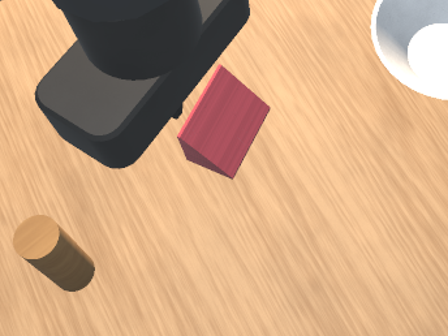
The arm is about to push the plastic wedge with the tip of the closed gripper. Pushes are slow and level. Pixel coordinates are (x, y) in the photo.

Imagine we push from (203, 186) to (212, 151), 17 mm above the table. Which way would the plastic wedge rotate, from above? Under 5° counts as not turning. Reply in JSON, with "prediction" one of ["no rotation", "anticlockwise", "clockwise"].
{"prediction": "no rotation"}
